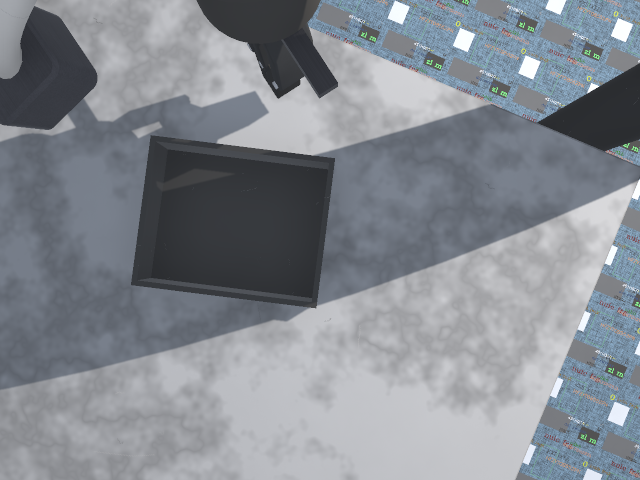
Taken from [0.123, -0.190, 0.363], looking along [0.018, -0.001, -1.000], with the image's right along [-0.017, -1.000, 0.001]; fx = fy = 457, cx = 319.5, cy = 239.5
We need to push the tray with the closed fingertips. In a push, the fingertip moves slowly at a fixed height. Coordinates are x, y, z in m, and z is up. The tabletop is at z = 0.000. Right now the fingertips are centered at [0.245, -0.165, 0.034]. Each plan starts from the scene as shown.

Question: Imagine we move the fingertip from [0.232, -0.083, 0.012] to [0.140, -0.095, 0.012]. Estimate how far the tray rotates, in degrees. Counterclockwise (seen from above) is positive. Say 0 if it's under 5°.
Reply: 35

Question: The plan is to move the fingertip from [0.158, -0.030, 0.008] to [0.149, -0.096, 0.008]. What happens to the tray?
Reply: It slides along with almost no turn.

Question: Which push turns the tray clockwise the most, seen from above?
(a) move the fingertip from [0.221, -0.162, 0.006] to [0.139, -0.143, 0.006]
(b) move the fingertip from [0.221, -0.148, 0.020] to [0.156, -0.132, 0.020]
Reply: (a)

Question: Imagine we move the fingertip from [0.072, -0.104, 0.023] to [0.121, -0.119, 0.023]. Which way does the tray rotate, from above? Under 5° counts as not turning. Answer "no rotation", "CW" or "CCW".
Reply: no rotation

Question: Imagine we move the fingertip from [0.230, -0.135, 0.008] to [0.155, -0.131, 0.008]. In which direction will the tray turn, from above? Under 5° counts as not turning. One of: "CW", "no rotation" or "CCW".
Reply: no rotation

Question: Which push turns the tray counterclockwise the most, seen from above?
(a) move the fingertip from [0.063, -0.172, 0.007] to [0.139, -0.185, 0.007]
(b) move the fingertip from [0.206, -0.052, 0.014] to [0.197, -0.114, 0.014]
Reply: (a)

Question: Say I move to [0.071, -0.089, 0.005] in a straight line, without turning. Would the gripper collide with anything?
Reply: Yes

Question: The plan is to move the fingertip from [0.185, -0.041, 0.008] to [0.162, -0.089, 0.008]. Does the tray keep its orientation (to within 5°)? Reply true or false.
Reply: true

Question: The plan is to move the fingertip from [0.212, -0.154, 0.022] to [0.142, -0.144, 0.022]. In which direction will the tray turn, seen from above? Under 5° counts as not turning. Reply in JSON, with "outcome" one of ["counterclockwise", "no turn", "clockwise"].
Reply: {"outcome": "clockwise"}

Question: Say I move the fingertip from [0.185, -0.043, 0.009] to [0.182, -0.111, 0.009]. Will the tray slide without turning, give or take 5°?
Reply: No

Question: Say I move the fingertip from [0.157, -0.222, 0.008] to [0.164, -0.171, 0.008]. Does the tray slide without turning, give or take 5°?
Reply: No.

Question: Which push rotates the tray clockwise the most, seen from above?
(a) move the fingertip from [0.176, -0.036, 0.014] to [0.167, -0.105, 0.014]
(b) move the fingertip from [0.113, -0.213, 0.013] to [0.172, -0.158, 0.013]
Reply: (a)

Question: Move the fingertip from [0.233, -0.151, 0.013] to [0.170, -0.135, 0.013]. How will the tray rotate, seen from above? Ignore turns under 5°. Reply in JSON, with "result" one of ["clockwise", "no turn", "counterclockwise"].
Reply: {"result": "no turn"}
